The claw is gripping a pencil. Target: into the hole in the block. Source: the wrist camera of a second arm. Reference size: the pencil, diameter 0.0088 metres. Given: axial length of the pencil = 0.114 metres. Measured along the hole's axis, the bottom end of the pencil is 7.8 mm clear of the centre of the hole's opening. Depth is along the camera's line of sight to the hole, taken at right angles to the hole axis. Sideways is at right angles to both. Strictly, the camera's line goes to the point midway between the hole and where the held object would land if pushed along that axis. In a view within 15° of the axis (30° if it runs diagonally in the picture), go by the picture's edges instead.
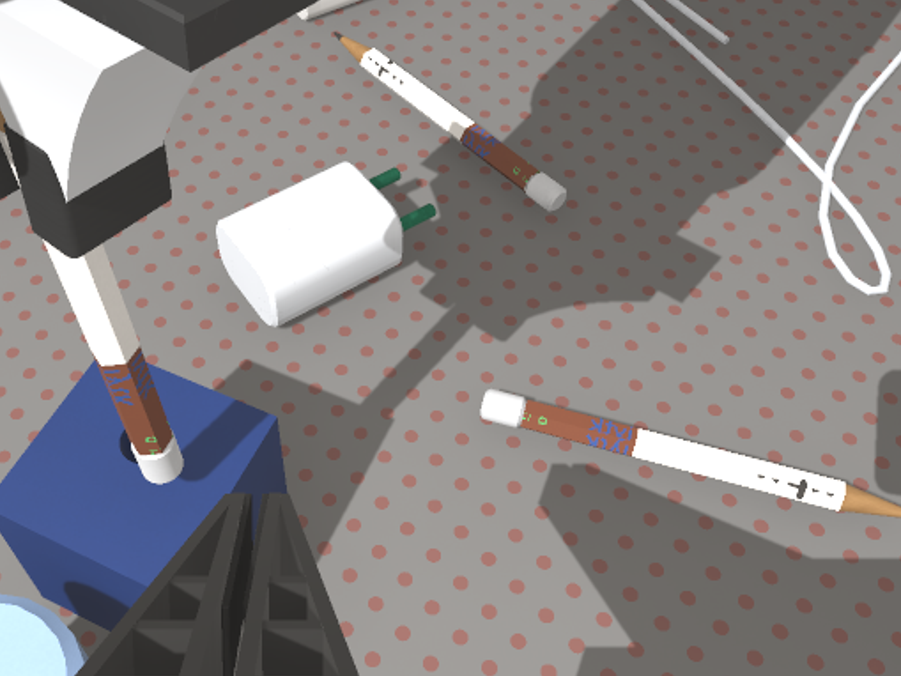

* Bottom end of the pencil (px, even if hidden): (163, 467)
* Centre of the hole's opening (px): (146, 440)
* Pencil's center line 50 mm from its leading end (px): (103, 317)
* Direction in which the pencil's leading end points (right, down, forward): [0.08, 0.61, 0.79]
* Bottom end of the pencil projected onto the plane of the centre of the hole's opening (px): (169, 485)

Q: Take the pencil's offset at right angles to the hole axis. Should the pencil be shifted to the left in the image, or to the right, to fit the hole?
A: It should be shifted to the left.

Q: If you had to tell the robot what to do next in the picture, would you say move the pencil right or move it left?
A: I'd say move it left.

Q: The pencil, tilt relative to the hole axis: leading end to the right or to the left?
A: Right

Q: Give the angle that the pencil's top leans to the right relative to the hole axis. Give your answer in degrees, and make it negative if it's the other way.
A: -2.0

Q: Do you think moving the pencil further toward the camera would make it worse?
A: Yes

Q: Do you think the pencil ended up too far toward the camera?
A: Yes

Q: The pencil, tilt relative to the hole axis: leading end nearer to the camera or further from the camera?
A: Nearer
